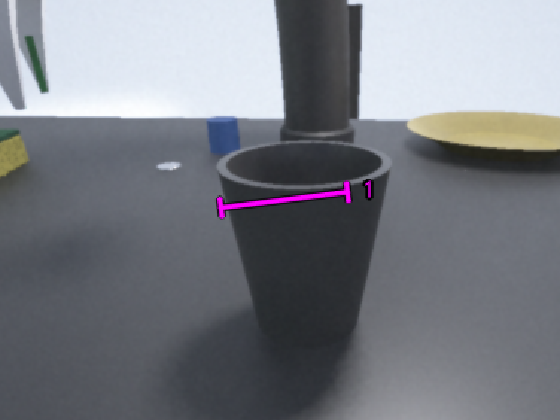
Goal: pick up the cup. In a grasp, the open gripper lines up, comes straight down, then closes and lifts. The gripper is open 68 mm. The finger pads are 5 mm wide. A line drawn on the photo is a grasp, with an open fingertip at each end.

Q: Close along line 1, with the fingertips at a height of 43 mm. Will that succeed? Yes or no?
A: No
